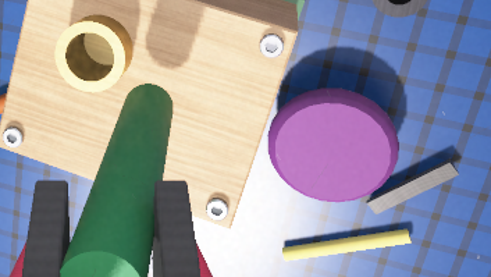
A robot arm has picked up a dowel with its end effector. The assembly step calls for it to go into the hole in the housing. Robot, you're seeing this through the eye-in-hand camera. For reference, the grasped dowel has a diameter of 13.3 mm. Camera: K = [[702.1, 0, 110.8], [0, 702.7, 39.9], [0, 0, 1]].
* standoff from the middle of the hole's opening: 2.6 mm
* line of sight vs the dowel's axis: 19 degrees
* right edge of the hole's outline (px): [114, 58]
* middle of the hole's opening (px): [89, 57]
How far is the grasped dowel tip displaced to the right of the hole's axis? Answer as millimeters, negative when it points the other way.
+17.0
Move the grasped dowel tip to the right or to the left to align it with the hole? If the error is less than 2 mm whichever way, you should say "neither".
left
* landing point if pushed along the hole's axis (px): [150, 104]
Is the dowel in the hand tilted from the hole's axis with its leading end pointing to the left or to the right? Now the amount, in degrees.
left, 6 degrees
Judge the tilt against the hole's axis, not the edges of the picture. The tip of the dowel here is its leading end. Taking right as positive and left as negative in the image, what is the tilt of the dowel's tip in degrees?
-6°
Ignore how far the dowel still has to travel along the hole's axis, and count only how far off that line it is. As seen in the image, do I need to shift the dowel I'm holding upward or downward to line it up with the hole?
upward
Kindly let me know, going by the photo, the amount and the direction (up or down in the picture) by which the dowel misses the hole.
Down, 12.1 mm
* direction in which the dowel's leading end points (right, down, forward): [0.13, -0.22, 0.97]
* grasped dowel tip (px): [148, 107]
